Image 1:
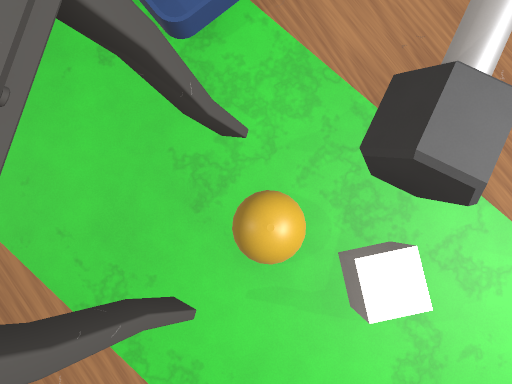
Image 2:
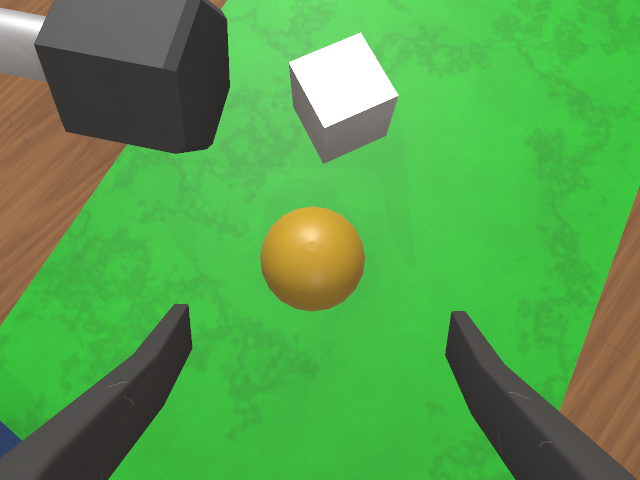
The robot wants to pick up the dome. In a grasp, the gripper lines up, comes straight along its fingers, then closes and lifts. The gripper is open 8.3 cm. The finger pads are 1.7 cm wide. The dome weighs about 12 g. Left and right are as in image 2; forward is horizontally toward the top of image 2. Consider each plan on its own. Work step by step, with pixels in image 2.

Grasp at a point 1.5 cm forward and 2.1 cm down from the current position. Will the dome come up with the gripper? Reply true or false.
Open fingertips: [210, 290] and [429, 296]
Their height above the table: 1.0 cm
Way in: clear.
The fingers overlap it by 0.4 cm from their tips.
They meet a corner or a slope.
That's too steep for friction to hold.
Answer: false

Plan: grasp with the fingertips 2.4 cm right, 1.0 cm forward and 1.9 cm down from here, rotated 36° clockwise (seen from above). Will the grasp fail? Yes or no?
Open fingertips: [297, 240] and [478, 378]
Their height above the table: 1.2 cm
Way in: a finger hits the dome at [277, 260].
Answer: Yes

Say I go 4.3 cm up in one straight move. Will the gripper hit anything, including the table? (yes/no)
Path of the gripper's tip: [319, 330] to [319, 320]
Height above the table: 3.1 cm to 7.4 cm
Nothing is in the way.
Answer: no

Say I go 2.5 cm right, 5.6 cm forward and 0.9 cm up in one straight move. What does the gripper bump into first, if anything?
Path of the gripper's tip: [319, 330] to [394, 159]
Height above the table: 3.1 cm to 4.0 cm
Nothing is in the way.
Answer: Nothing
